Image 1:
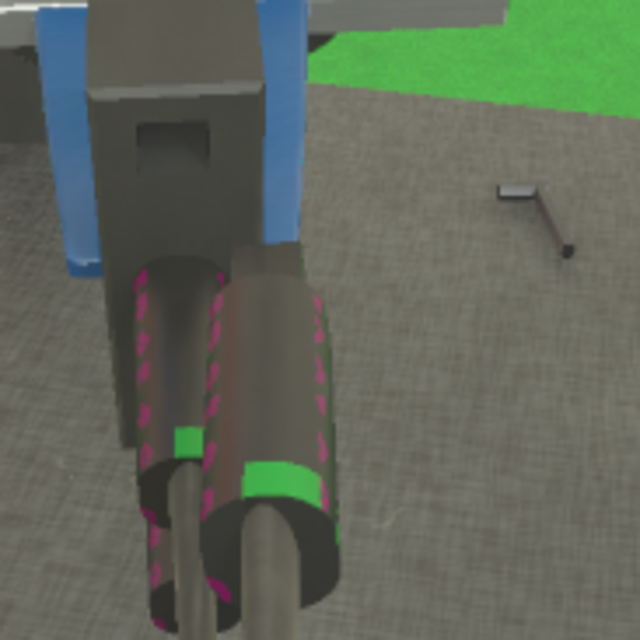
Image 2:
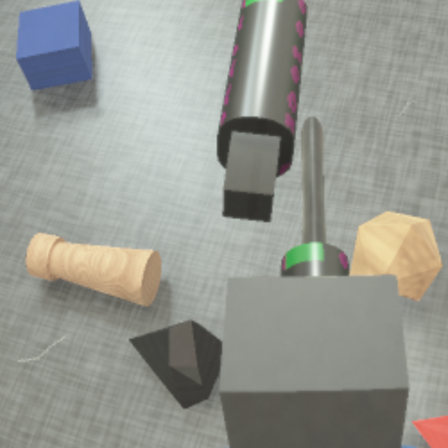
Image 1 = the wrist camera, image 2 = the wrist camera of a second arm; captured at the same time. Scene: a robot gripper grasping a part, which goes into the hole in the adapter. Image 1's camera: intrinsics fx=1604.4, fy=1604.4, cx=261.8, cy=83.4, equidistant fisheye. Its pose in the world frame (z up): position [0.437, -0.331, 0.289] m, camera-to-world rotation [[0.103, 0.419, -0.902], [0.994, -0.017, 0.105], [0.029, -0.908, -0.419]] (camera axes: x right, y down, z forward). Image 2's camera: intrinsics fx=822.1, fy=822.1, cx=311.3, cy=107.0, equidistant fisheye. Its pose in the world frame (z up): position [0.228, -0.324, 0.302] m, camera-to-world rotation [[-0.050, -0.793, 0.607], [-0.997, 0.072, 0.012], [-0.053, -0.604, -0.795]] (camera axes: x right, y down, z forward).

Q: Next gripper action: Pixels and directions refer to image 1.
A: Tilt the part's back end 4° right and 11° away from the camera, pivoting on its leading end. Roll it 7° clockwise, as seen from its back end. Move the part 9.9 mm left. Then guide it straight in.
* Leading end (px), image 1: [270, 269]
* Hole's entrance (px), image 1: [173, 148]
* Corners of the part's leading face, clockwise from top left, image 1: [232, 245], [301, 238], [308, 293], [240, 299]
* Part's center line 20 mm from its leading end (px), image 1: [270, 391]
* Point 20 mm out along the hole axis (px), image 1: [179, 274]
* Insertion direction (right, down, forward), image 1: [-0.07, -0.65, 0.75]
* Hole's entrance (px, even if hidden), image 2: [317, 317]
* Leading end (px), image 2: [247, 206]
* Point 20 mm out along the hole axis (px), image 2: [314, 211]
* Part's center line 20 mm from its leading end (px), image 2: [260, 106]
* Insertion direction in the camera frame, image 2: [0.01, 0.60, -0.80]
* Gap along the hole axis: 20.5 mm
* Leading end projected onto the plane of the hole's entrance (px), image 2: [240, 314]
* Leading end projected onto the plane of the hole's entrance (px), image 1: [257, 140]
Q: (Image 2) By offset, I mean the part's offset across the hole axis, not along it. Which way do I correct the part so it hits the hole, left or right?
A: right
